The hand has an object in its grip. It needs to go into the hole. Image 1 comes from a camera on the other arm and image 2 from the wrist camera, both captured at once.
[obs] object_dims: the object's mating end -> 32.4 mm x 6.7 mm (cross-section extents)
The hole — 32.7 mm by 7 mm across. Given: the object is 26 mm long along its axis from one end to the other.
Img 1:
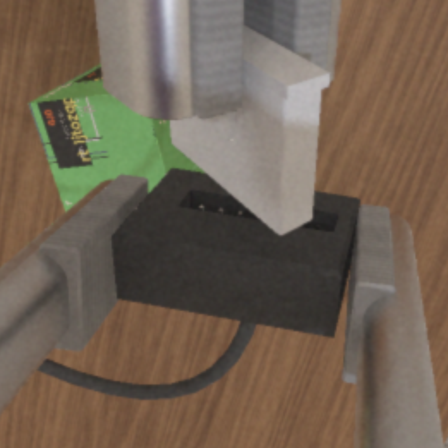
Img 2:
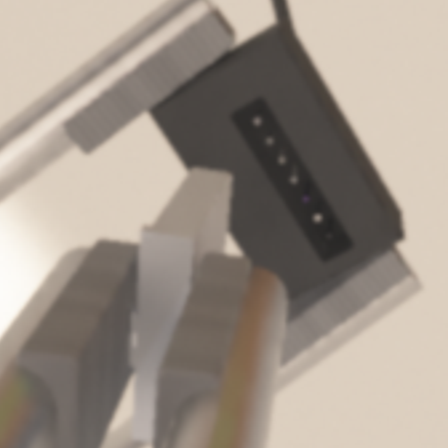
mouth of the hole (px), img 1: x=259, y=210
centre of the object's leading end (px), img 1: x=237, y=179
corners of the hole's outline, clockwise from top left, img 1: x=190, y=189, x=339, y=213, x=333, y=232, x=177, y=206
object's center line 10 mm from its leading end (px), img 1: x=236, y=129
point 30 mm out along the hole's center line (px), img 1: x=264, y=74
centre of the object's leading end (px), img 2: x=204, y=260
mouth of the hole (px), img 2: x=293, y=182
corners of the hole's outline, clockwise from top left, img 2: x=228, y=114, x=262, y=95, x=356, y=246, x=322, y=264
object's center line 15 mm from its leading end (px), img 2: x=181, y=305
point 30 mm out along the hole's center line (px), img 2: x=280, y=246
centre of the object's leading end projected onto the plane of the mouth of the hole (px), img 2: x=219, y=224
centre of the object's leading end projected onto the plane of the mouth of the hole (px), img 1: x=236, y=256
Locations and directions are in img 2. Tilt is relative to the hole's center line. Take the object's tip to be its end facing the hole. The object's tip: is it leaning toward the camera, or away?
toward
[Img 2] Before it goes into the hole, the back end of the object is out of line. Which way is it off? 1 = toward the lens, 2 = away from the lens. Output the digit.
2
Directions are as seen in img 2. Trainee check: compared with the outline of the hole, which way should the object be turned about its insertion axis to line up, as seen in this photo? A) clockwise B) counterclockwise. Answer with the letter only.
B
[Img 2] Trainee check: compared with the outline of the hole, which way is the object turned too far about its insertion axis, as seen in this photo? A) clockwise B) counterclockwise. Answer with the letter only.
A
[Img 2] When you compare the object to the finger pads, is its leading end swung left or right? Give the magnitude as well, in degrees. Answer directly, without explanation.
4° right
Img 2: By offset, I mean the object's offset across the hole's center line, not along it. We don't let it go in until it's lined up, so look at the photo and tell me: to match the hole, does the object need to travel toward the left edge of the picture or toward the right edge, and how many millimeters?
Toward the right edge, 11 mm
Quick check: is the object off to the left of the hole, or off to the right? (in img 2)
It's off to the left.
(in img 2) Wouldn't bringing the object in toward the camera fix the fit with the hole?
Yes
